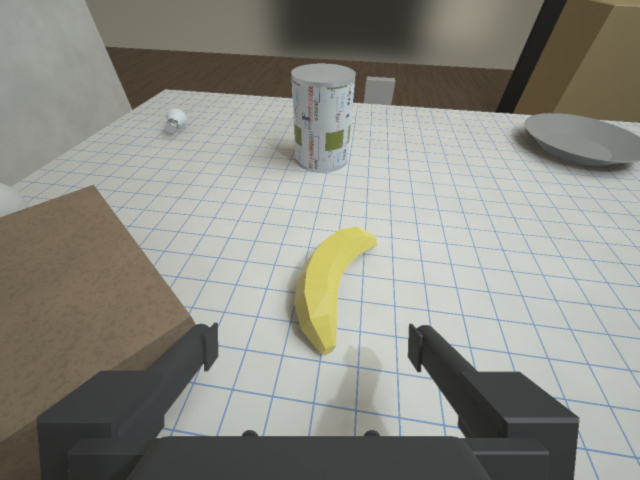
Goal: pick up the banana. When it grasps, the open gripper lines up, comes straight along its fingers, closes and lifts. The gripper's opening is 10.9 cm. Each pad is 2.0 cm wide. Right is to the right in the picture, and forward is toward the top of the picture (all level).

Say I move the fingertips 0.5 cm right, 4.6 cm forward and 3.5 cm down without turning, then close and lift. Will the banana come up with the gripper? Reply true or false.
true
